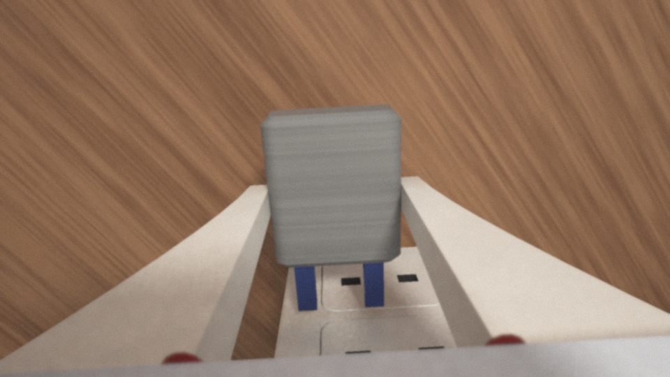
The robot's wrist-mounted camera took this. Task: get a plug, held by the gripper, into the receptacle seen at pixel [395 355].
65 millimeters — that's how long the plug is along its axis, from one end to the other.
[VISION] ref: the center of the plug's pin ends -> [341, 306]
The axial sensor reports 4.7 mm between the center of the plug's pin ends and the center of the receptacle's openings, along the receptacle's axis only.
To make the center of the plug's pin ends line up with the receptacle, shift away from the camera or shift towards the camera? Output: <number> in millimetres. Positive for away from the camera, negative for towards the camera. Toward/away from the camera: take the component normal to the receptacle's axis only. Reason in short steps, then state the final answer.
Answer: Tip at [341, 306], receptacle at [395, 355]
Gap along the axis ≈ 4.7 mm
Pushed straight in, it lands at [341, 317]
Its miss has a component of 37.9 px away from the camera
Scale that way ≈ 2.17 px/mm
Offset = 37.9 / 2.17 = 17.5 mm
Final answer: -17.5

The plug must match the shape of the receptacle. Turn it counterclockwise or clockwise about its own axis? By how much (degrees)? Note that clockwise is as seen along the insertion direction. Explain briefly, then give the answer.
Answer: Across its tip, its midline runs from [298, 308] to [383, 303]
Matched to the receptacle, that would run from [298, 308] to [383, 303]
So it's rolled about 0°
Final answer: 0°

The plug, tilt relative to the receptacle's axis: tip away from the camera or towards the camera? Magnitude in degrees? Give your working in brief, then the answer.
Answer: If it were straight, the plug would be seen about 54° from end-on
It's seen about 54° from end-on
Its back end leans 54 - 54 = 0°
Final answer: 0°

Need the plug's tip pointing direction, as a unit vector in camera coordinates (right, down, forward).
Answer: [0.05, 0.94, 0.35]

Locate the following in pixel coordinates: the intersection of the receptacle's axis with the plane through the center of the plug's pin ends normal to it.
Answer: [395, 342]

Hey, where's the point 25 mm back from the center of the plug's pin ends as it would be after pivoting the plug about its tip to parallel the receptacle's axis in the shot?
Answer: [337, 239]
